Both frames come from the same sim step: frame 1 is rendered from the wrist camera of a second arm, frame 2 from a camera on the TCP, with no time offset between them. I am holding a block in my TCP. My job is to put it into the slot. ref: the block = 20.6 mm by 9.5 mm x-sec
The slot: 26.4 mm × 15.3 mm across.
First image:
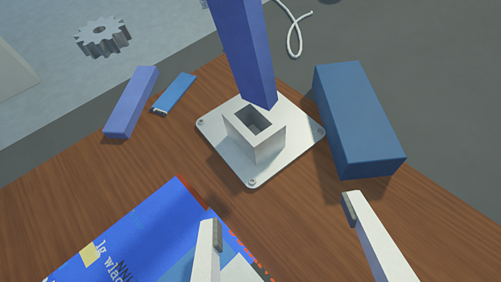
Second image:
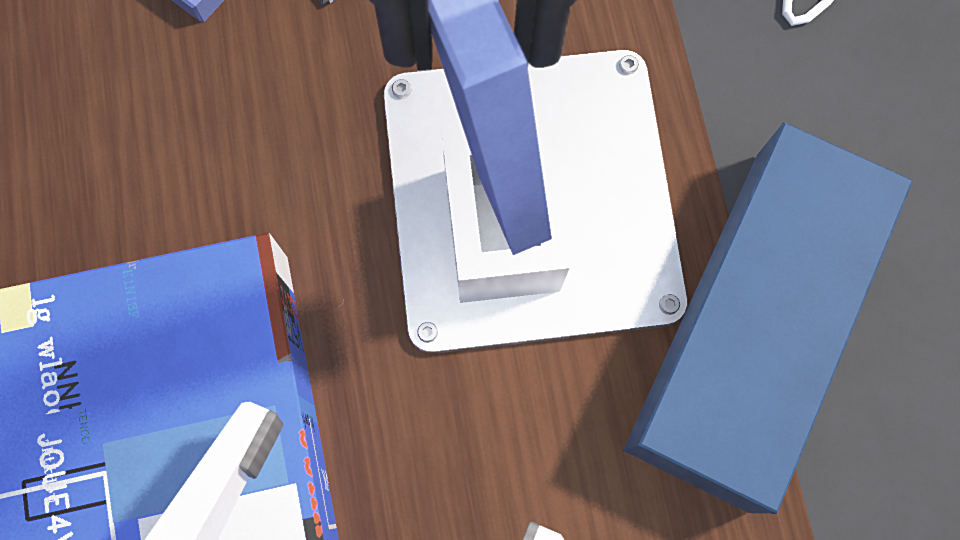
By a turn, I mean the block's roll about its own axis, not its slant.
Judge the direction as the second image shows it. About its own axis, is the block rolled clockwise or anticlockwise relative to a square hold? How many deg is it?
anticlockwise, 22°

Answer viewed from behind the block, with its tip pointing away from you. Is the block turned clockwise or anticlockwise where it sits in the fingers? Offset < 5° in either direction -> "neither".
anticlockwise

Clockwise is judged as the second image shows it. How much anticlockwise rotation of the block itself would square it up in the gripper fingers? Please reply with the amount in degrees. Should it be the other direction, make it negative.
-22
